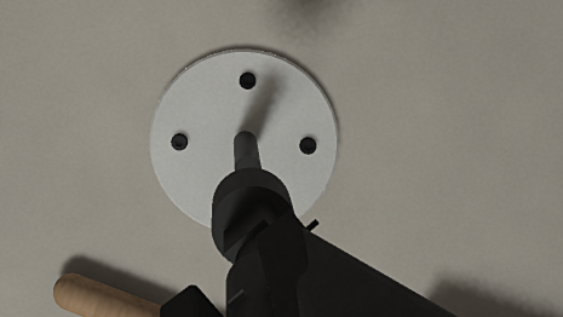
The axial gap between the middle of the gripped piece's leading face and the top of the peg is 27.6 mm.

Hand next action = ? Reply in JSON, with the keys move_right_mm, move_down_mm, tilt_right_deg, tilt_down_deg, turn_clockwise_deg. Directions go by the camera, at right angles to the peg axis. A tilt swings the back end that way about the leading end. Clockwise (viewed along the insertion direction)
{"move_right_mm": 0.1, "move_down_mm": 0.2, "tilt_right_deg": 0, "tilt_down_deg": 0, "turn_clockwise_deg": 0}
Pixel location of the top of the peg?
[248, 168]
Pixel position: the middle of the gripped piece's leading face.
[251, 205]
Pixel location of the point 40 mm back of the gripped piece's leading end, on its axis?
[261, 292]
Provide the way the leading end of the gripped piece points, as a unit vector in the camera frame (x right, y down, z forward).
[0.08, -0.10, 0.99]
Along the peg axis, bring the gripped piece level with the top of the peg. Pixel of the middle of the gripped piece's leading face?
[247, 167]
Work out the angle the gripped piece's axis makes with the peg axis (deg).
0 deg
